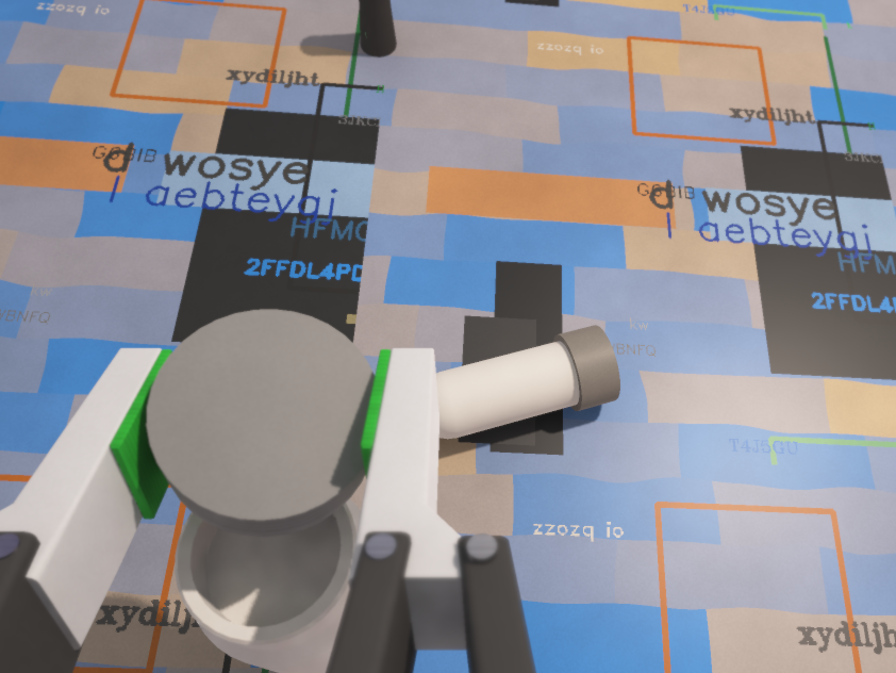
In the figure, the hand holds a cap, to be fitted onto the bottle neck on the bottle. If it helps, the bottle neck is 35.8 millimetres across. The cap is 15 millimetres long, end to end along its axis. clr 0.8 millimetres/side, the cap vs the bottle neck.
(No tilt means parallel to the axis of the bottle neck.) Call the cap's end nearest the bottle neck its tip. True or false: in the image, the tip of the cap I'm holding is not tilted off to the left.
False

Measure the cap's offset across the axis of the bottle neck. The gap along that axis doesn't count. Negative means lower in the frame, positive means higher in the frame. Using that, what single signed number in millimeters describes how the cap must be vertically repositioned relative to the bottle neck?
-22 mm
